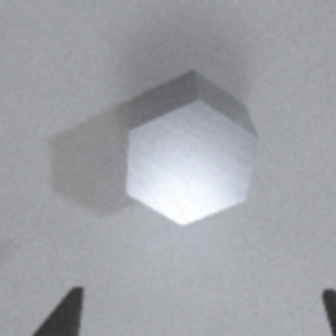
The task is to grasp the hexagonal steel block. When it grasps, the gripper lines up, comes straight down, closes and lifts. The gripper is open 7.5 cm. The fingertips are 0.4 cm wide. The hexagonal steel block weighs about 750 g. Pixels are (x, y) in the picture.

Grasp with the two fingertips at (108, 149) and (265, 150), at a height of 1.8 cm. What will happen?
It's held firmly, and lifts cleanly.
